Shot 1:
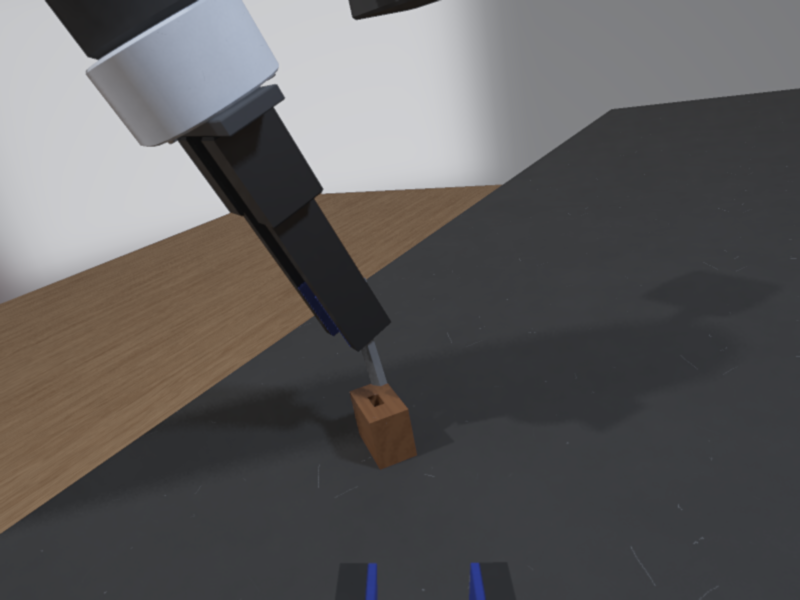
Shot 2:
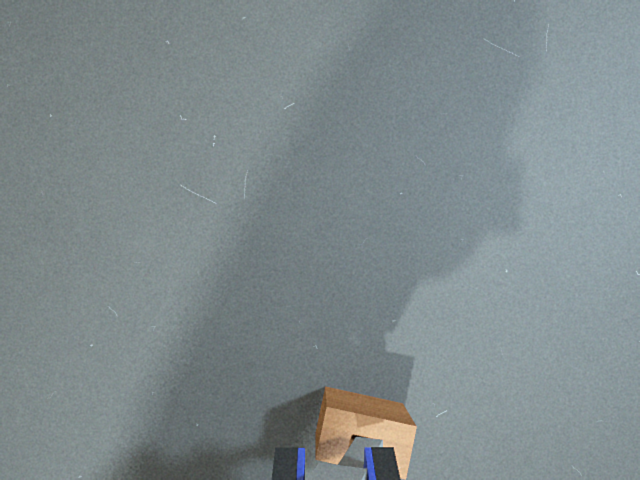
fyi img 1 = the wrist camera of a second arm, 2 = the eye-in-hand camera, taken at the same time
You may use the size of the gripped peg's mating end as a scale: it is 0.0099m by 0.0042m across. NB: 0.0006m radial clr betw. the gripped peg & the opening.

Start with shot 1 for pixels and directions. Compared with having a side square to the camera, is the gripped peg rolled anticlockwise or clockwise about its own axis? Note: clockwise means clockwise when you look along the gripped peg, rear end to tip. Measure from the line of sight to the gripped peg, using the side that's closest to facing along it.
anticlockwise
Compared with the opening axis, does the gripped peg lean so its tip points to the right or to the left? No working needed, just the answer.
right
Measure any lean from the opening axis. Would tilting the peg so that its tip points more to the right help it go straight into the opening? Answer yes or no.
no
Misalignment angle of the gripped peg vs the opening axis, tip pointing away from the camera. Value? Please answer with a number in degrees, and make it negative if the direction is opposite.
-17
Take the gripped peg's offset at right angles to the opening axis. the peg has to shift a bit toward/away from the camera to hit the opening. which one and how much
toward, 0.8 mm
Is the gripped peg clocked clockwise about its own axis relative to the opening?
no
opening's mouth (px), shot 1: [375, 400]
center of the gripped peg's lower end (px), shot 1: [379, 384]
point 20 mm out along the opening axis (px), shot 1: [368, 366]
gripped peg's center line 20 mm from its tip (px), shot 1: [367, 346]
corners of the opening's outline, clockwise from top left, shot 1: [367, 396], [377, 393], [384, 403], [374, 406]
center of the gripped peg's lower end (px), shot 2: [369, 444]
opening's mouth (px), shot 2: [364, 444]
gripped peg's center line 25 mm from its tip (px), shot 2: [353, 472]
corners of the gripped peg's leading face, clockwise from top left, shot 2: [355, 436], [382, 439], [383, 451], [355, 448]
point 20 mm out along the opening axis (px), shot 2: [370, 469]
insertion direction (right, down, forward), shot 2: [-0.01, 0.04, 1.00]
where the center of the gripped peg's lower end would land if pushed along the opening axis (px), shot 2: [366, 435]
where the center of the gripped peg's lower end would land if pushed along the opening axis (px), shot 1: [382, 397]
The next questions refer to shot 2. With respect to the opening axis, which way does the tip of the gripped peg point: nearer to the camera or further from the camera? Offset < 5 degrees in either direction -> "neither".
further
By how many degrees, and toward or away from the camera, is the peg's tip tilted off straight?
7 degrees, away from the camera.
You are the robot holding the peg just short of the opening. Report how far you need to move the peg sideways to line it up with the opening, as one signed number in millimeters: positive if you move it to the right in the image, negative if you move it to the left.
-1.7 mm
